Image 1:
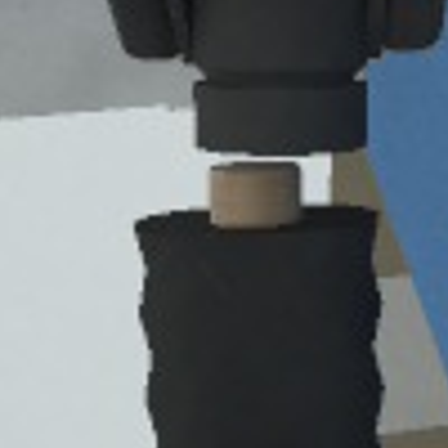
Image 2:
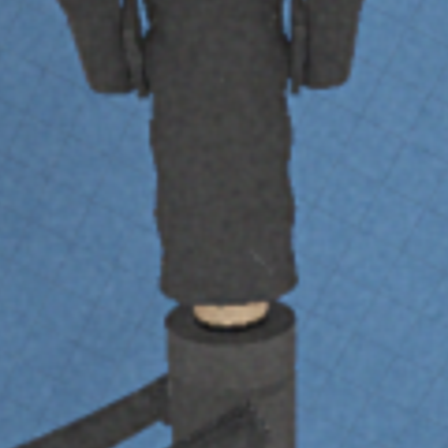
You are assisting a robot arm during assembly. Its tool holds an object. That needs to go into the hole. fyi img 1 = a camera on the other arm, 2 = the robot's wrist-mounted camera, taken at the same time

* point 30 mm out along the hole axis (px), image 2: (224, 104)
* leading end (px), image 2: (231, 310)
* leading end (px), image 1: (254, 165)
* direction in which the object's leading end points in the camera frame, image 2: [0.05, 0.98, 0.22]
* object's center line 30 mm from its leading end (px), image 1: (266, 435)
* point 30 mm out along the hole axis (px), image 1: (281, 414)
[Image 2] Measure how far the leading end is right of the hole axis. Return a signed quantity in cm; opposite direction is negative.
0.01
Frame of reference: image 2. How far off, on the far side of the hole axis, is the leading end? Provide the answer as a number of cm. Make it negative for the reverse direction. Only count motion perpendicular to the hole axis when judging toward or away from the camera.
-0.28
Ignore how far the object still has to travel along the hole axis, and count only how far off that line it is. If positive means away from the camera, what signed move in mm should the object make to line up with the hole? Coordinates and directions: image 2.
+2.8 mm
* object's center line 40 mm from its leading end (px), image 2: (215, 12)
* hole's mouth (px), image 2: (230, 317)
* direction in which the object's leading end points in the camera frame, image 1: [-0.04, -0.99, -0.10]
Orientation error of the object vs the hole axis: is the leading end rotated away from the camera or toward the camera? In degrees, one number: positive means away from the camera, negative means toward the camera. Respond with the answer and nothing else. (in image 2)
-2.1
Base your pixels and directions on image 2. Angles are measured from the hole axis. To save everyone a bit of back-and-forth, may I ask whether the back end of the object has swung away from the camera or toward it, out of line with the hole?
Away
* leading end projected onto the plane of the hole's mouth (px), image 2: (231, 325)
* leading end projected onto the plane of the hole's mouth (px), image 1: (254, 144)
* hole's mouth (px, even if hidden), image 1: (280, 144)
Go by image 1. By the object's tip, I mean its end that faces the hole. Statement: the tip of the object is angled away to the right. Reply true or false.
false
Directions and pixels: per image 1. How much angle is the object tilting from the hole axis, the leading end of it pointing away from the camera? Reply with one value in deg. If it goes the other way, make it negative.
1.2
